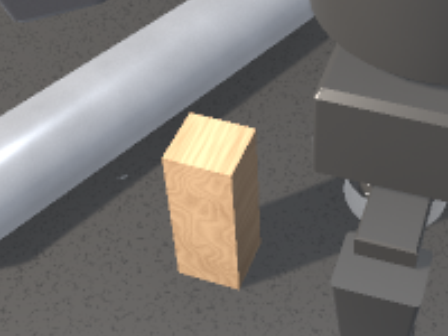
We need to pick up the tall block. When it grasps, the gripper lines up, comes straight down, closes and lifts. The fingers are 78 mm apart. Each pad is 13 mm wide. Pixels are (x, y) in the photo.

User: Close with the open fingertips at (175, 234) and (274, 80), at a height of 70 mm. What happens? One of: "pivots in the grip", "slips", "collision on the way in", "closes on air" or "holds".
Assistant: closes on air
